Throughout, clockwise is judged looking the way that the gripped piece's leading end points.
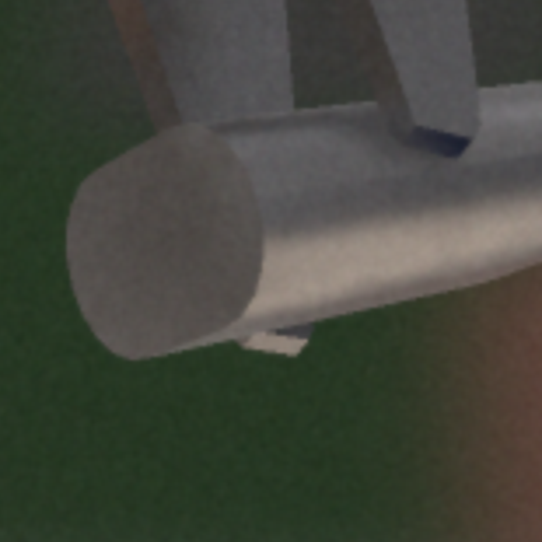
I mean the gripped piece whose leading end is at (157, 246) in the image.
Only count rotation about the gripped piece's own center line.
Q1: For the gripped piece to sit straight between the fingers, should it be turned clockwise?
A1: yes
